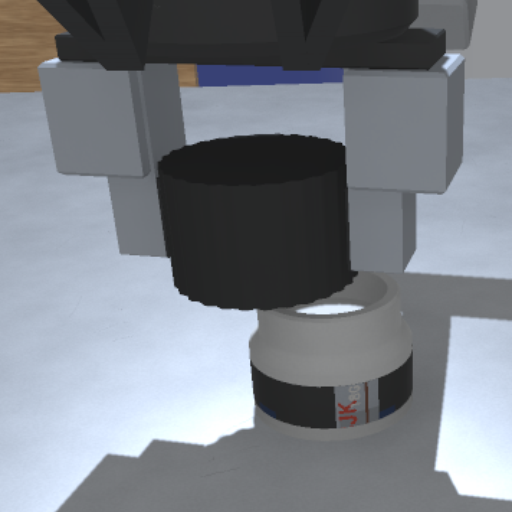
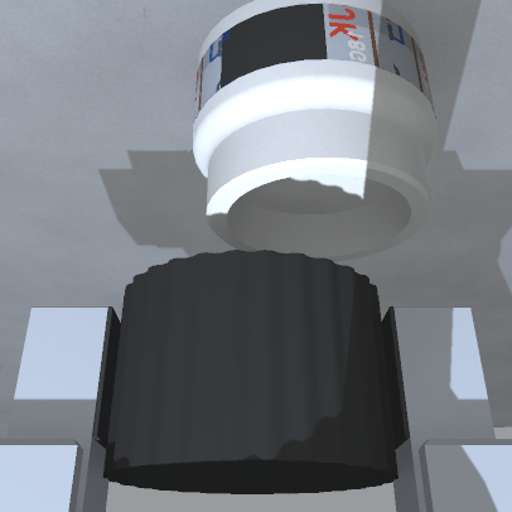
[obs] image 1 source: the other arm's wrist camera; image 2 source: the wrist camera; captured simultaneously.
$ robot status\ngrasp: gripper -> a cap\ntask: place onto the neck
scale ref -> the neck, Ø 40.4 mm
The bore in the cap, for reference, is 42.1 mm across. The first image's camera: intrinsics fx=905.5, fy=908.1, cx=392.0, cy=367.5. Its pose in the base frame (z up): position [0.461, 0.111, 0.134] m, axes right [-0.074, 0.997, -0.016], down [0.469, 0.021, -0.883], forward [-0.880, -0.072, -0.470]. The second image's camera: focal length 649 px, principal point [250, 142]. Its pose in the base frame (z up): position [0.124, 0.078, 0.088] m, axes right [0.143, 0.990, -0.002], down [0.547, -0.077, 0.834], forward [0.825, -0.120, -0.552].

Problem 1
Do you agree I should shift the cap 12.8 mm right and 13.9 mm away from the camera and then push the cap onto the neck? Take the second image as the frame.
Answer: No. That move goes the wrong way. Move the cap 12.8 mm right and 13.9 mm towards the camera. Then guide it straight on.
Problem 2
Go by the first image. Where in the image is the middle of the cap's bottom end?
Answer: [267, 272]
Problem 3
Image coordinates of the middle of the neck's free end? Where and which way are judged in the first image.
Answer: [328, 289]
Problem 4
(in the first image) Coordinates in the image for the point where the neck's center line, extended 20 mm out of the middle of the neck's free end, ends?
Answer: [324, 220]
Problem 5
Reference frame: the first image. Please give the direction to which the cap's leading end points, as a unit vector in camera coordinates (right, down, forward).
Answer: [0.02, 0.88, 0.47]
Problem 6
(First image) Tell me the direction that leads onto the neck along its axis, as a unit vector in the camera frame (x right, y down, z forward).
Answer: [0.02, 0.88, 0.47]
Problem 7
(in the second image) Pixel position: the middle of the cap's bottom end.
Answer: [251, 301]
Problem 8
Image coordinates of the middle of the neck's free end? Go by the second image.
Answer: [317, 220]
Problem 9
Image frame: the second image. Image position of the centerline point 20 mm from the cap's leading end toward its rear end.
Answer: [250, 413]
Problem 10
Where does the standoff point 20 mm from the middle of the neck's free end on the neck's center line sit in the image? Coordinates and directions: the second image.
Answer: [324, 330]
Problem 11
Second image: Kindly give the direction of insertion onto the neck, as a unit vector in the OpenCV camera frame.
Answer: [0.00, -0.83, 0.55]
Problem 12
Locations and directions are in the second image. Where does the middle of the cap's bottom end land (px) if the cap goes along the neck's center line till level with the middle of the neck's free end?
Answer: [251, 253]
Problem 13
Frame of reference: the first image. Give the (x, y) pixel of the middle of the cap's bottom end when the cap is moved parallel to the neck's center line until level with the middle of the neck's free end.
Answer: [270, 307]
